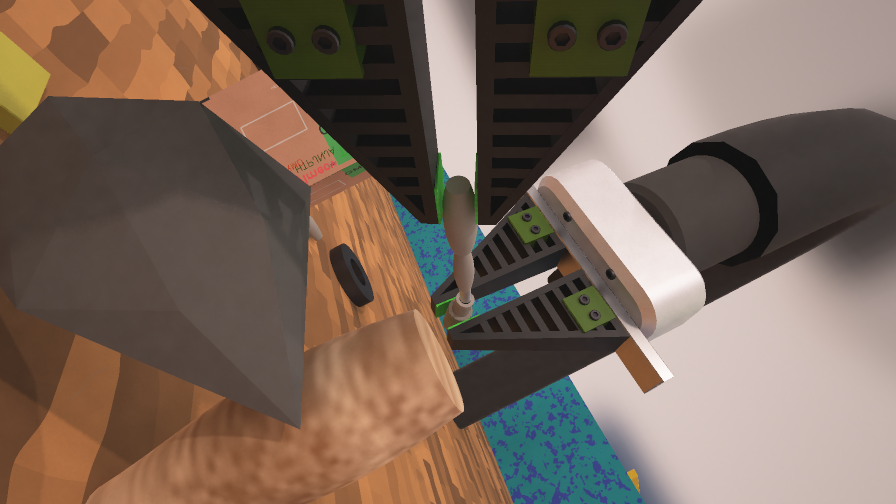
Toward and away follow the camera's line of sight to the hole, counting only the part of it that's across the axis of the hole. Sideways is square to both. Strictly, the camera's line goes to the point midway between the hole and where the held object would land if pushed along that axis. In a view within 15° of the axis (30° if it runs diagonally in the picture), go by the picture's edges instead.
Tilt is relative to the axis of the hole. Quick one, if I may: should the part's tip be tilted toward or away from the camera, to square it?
Toward
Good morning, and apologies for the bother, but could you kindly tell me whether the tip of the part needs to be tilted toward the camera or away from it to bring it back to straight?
Toward
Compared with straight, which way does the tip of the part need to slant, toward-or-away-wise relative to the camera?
Toward the camera
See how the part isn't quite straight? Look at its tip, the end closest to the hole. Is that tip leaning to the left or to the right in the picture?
Right
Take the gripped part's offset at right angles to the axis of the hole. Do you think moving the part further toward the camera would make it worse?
Yes
